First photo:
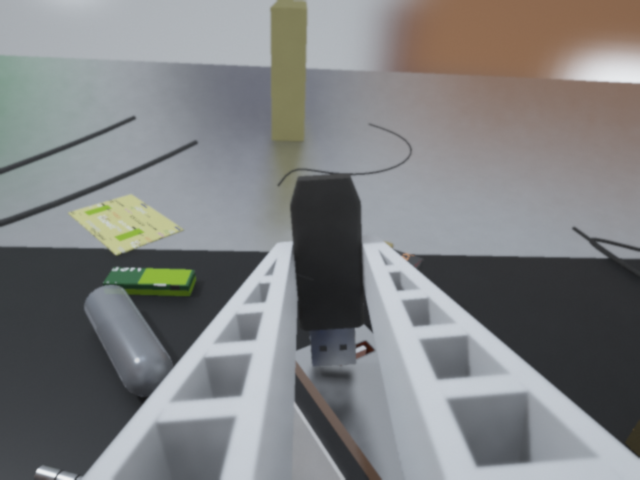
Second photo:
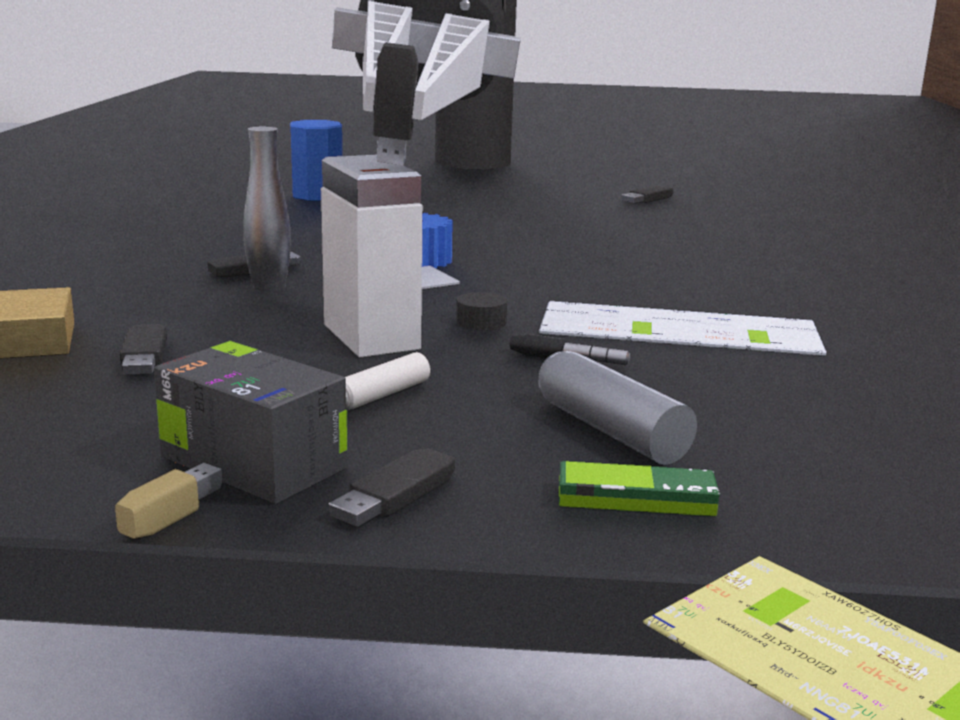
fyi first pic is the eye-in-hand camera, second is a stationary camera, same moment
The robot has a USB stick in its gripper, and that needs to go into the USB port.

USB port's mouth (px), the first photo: [353, 352]
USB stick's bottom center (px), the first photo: [333, 361]
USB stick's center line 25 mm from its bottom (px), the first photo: [329, 277]
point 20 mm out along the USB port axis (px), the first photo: [359, 298]
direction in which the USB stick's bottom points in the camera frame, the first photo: [0.05, 0.94, 0.33]
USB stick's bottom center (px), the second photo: [390, 161]
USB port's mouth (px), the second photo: [374, 170]
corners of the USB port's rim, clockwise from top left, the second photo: [359, 170], [385, 168], [389, 170], [363, 172]
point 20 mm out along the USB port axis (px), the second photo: [374, 123]
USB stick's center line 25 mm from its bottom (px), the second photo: [394, 106]
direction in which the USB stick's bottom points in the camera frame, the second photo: [-0.11, 0.84, 0.53]
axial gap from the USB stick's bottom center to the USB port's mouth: 2.8 mm
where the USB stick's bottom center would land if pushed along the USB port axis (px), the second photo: [390, 168]
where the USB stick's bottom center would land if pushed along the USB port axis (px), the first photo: [333, 368]

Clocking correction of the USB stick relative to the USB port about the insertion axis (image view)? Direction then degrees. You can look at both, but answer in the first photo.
CCW 30 deg

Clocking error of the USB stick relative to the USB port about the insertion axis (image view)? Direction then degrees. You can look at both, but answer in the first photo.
CW 30 deg

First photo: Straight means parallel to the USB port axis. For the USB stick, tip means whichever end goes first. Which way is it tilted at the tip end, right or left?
right

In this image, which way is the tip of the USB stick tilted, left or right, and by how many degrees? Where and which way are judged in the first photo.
Right, 7 degrees

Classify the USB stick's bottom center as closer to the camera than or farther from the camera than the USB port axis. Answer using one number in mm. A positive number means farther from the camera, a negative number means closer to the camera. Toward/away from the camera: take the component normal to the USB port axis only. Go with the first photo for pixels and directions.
-6.8

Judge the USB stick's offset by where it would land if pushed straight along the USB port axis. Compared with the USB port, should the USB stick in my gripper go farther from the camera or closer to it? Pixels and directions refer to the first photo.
It should go farther from the camera.

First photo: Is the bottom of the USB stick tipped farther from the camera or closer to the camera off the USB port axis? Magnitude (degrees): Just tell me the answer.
10° closer

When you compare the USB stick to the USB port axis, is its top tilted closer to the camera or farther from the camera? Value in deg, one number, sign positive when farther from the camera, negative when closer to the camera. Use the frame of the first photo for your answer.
+10
